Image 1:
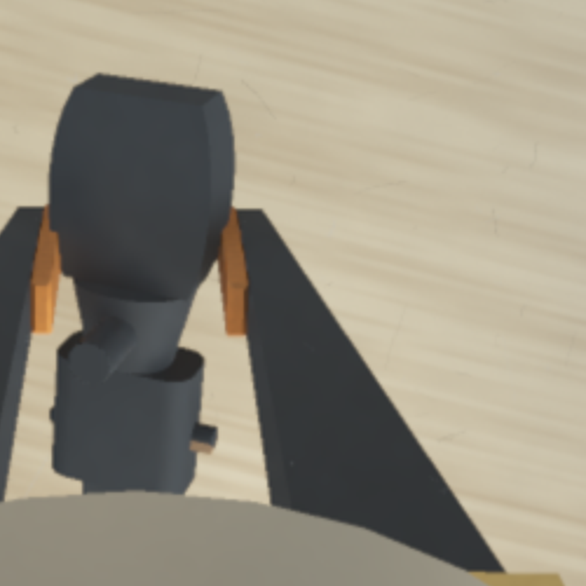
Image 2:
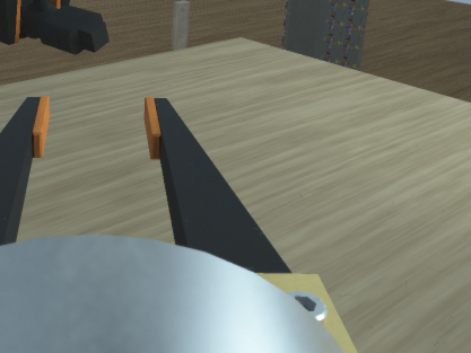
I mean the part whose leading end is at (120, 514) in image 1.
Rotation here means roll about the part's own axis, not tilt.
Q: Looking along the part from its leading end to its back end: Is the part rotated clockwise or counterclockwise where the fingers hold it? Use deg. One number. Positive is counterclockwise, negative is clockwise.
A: 19

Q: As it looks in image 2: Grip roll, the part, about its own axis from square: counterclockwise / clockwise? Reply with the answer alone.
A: Counterclockwise
